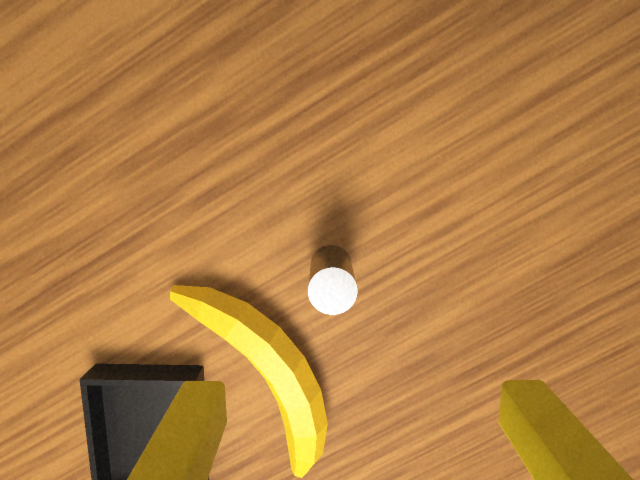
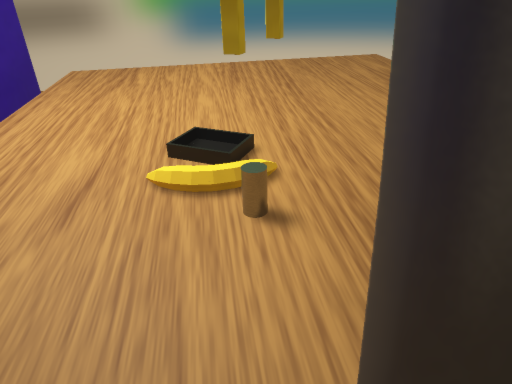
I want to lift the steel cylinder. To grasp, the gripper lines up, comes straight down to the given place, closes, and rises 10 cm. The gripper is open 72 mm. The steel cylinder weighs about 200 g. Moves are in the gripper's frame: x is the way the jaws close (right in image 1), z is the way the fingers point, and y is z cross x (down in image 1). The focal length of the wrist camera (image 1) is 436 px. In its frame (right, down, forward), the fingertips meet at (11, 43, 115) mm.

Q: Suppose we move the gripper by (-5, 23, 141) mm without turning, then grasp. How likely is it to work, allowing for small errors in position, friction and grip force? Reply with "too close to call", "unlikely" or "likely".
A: too close to call

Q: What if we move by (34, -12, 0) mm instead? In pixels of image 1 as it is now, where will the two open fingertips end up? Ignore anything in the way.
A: (354, 362) and (636, 361)

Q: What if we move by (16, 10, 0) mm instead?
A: (287, 438) and (556, 438)

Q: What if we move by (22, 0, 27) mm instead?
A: (311, 354) and (535, 353)

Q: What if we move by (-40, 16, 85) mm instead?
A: (181, 327) and (337, 327)

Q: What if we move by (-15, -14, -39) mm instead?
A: (85, 465) and (508, 464)

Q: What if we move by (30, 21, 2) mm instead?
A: (337, 467) and (597, 467)
